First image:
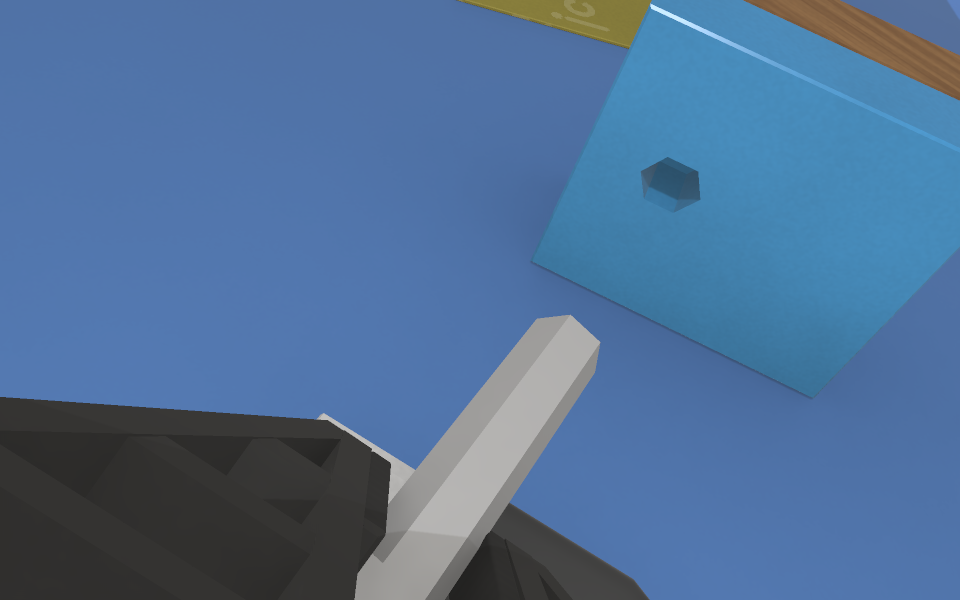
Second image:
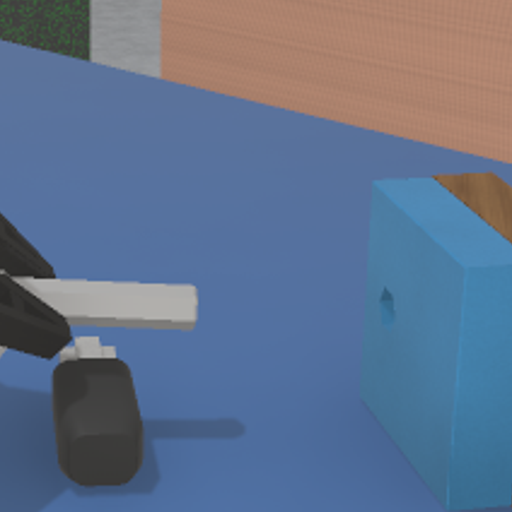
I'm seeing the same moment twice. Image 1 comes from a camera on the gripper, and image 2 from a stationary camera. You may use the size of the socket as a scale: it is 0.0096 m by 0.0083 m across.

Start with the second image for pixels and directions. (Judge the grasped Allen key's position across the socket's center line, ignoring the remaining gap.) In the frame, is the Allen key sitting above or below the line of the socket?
Above
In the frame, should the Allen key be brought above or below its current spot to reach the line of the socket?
Below
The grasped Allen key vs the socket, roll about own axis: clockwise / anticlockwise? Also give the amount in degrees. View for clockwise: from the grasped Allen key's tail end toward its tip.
clockwise, 14°
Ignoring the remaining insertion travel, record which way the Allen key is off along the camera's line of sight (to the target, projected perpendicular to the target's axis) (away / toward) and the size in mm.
Away, 4.1 mm
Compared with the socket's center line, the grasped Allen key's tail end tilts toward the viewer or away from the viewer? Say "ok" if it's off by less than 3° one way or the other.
away
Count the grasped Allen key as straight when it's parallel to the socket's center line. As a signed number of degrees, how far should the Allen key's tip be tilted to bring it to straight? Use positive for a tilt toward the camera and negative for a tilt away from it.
-7°
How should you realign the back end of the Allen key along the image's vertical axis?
Tilt it down
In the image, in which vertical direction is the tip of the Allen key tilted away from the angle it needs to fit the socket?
Down
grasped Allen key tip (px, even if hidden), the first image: (567,342)
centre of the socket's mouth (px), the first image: (670,185)
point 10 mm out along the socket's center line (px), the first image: (655,224)
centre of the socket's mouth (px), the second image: (387,309)
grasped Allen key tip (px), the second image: (195,308)
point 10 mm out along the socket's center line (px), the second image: (340,313)
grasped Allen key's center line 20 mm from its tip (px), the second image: (95,303)
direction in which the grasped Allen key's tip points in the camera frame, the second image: [0.99, 0.05, 0.09]
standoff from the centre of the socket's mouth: 38.8 mm
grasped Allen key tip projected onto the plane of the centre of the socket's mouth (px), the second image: (379,296)
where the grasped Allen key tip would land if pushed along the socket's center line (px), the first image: (642,165)
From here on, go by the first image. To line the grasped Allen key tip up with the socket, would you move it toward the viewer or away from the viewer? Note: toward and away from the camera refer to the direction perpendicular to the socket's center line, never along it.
away
